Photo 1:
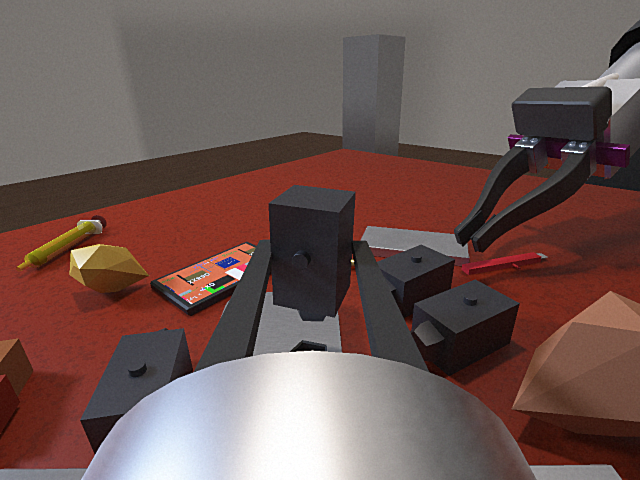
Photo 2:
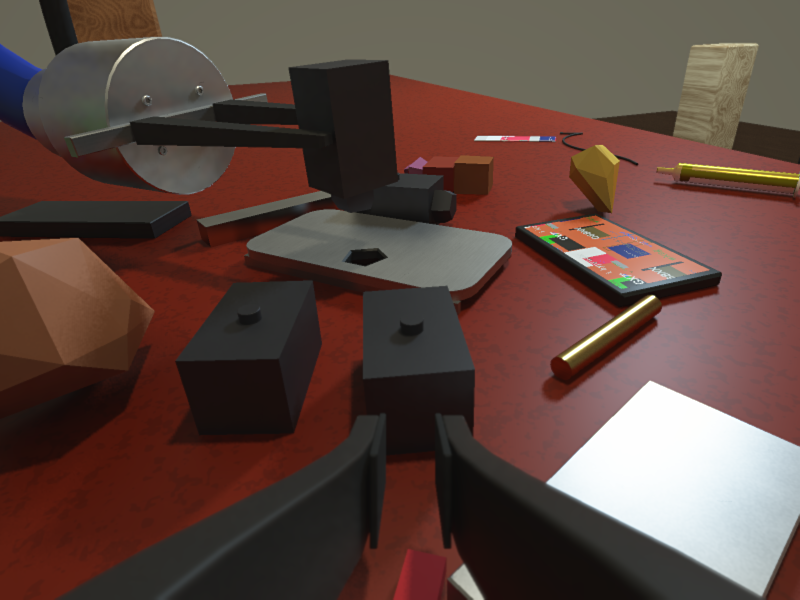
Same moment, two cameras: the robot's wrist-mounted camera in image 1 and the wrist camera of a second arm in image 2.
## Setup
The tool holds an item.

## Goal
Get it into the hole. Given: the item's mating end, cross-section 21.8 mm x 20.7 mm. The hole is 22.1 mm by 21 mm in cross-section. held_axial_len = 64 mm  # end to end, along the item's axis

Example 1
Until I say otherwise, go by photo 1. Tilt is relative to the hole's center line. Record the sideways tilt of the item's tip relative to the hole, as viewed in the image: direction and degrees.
Left, 2°
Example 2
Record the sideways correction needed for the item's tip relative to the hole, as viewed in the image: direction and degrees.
Right, 2°
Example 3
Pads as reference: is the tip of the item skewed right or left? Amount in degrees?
0°
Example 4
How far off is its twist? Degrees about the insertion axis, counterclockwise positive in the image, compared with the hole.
-19
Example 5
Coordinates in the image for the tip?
(313, 312)
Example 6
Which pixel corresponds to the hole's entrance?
(308, 354)
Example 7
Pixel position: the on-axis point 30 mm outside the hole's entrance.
(306, 310)
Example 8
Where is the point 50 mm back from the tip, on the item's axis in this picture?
(314, 225)
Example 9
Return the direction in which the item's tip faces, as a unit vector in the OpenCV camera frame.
[-0.02, 0.91, 0.42]
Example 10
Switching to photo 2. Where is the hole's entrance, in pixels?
(364, 256)
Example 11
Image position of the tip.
(356, 206)
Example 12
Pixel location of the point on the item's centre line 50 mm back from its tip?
(342, 99)
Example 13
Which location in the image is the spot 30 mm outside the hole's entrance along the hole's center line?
(359, 201)
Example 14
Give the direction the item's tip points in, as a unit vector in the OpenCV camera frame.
[0.07, 0.87, 0.50]
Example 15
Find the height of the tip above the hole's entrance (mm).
28.2 mm
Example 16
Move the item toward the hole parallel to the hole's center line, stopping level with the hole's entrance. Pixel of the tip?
(361, 259)
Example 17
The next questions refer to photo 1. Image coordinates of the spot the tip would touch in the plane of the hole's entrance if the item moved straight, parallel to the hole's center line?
(314, 354)
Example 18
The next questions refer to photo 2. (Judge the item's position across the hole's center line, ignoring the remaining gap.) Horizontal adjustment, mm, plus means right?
2.0 mm
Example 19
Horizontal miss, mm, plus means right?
-2.0 mm
